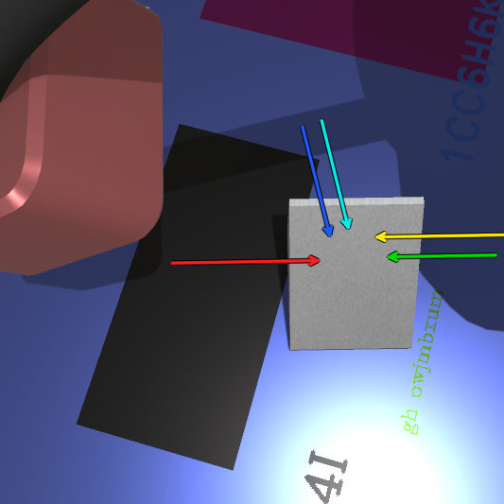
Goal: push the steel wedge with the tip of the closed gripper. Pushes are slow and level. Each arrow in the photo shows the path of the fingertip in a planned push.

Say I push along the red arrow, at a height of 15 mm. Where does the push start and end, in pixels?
From [172, 263] to [317, 260]

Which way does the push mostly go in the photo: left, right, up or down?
right

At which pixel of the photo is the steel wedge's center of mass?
[350, 264]

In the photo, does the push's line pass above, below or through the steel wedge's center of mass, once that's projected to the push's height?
Through it

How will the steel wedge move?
It slides along with almost no turn.
